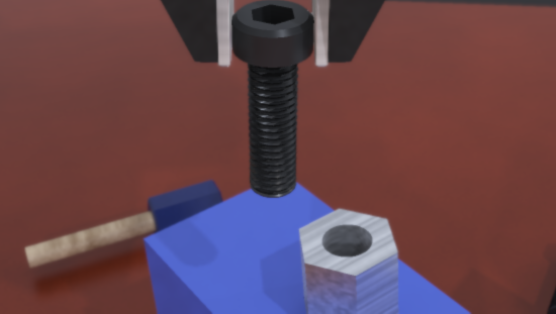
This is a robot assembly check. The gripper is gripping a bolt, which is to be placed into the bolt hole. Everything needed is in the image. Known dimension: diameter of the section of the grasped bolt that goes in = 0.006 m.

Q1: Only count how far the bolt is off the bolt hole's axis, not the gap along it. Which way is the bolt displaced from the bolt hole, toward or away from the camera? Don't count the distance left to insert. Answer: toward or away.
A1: toward
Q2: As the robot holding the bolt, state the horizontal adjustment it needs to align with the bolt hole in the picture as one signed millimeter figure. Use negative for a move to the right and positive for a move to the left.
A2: -9.1 mm
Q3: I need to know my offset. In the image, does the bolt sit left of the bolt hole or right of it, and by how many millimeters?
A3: Left of it, 9.1 mm
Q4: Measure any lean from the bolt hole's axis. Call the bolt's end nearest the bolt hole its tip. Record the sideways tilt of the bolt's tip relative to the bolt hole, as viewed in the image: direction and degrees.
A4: Left, 4°
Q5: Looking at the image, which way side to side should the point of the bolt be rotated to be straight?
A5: Right
